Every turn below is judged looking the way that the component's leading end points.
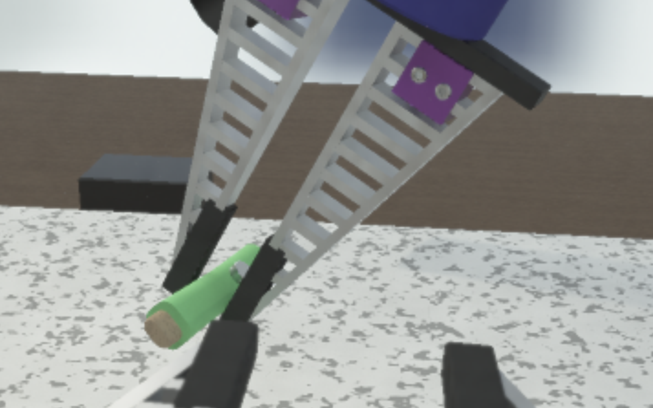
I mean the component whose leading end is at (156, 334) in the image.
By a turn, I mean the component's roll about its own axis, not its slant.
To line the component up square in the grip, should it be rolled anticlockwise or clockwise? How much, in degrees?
clockwise, 18°

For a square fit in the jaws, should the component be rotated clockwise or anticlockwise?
clockwise

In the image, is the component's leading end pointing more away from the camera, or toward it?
toward
